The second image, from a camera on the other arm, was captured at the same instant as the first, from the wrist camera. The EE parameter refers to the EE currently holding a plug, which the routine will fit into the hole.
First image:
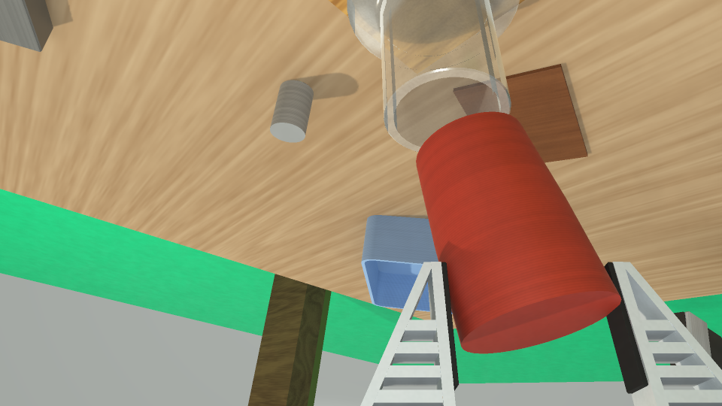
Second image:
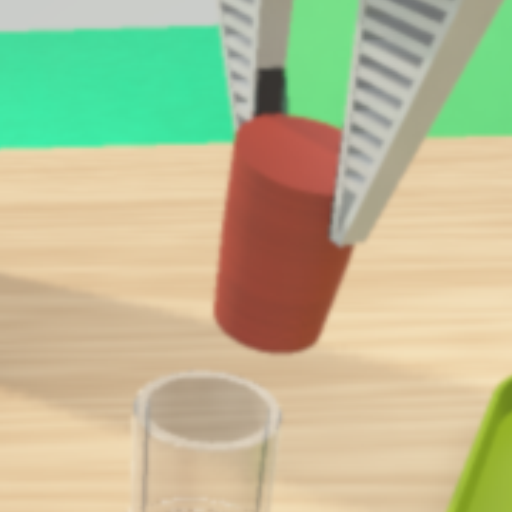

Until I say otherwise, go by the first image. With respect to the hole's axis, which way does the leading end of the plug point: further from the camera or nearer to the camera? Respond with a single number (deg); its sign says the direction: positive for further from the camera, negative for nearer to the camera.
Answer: -2.9
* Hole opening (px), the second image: [208, 408]
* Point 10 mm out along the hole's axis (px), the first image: [449, 143]
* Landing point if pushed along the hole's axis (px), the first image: [459, 81]
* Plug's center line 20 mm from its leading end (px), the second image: [284, 249]
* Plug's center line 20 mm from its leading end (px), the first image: [496, 219]
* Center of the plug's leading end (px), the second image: [268, 318]
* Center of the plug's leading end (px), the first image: [469, 150]
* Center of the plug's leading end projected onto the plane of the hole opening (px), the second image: [259, 400]
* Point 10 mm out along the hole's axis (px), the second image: [211, 373]

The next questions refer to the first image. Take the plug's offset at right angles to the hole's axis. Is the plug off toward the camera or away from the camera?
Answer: toward the camera

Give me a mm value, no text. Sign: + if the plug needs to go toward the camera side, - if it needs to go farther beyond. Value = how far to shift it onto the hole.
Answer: -12.9
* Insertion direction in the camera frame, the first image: [0.00, -0.85, 0.53]

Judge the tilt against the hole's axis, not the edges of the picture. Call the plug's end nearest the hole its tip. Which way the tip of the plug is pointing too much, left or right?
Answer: It points too much to the left.

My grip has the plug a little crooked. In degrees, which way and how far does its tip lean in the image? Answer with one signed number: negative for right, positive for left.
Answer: 10.9°
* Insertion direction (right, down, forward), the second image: [-0.15, 0.82, 0.55]
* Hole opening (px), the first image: [446, 116]
